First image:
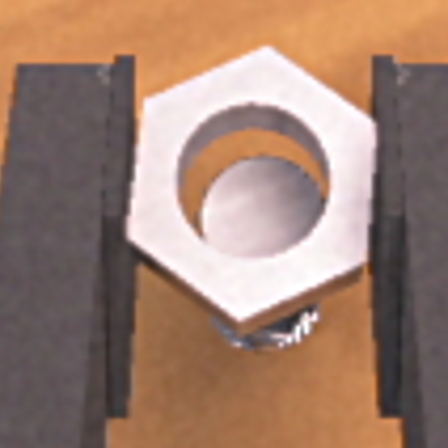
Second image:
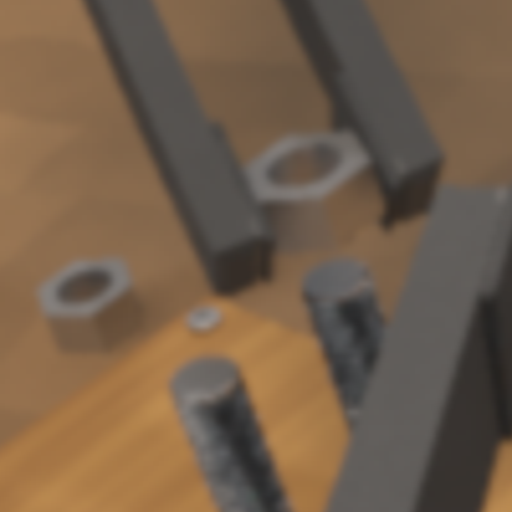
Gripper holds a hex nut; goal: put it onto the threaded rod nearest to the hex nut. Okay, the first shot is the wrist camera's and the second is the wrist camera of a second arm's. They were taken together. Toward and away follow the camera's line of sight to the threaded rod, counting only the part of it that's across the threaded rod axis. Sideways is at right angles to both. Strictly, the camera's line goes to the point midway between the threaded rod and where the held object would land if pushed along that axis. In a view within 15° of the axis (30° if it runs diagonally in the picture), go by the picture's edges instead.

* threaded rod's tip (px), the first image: (263, 219)
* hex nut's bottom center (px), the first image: (253, 204)
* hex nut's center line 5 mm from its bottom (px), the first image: (253, 186)
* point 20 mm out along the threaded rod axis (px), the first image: (265, 147)
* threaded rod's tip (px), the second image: (334, 277)
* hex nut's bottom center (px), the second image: (320, 219)
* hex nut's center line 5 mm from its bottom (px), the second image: (308, 180)
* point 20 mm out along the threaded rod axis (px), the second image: (285, 118)
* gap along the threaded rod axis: 6.9 mm
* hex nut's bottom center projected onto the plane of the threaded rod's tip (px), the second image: (337, 273)
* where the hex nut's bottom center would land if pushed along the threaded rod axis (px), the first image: (253, 226)
